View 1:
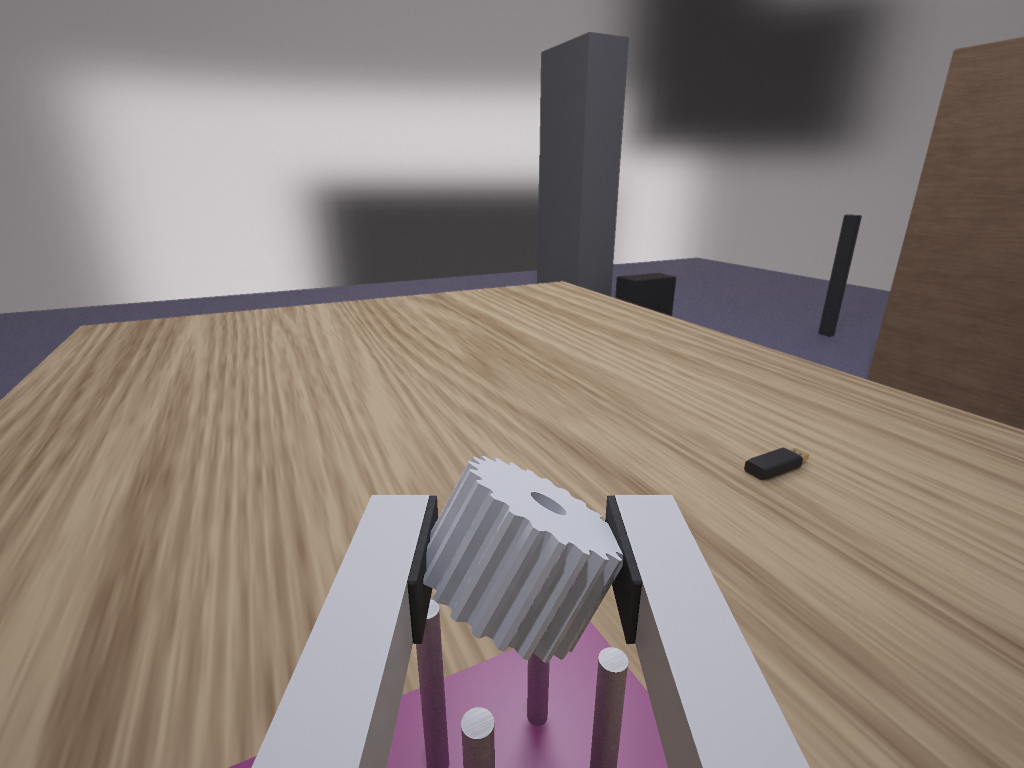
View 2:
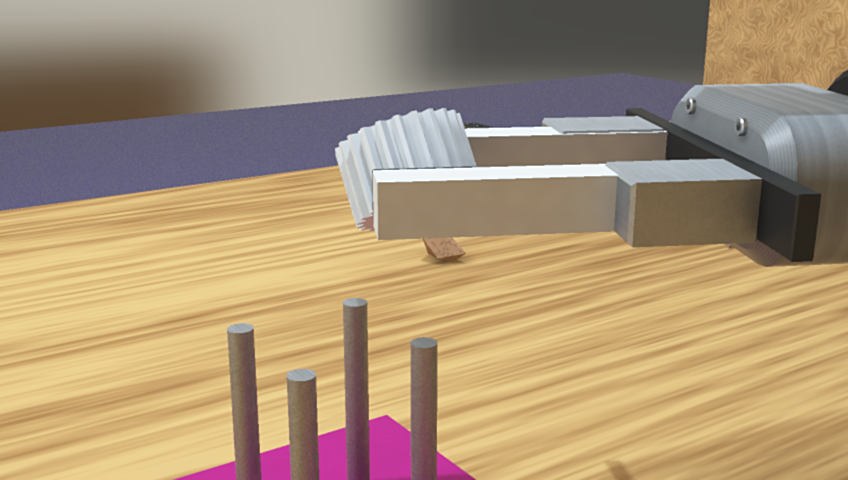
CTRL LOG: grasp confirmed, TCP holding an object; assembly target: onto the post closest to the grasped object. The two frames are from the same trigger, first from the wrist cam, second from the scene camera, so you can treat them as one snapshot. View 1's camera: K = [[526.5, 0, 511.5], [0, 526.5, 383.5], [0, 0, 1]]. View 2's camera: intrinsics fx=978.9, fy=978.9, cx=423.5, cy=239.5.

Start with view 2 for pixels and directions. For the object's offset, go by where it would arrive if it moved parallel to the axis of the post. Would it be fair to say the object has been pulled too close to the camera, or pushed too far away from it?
pushed
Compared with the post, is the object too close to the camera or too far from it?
Too far
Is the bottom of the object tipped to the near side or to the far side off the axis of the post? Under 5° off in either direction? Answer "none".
Near side
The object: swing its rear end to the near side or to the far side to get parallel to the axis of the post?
Near side
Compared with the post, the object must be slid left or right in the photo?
Right
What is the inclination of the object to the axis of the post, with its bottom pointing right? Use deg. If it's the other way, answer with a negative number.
17
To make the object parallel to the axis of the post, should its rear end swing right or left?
Right
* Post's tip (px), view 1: (477, 722)
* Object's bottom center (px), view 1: (497, 593)
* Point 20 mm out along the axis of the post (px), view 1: (475, 657)
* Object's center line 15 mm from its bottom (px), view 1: (532, 531)
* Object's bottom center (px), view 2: (420, 208)
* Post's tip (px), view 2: (424, 342)
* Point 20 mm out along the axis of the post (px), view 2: (424, 274)
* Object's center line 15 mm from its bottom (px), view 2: (404, 157)
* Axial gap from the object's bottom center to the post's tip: 0.0370 m
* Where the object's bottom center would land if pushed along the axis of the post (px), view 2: (420, 335)
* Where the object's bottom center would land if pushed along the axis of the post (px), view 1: (499, 720)
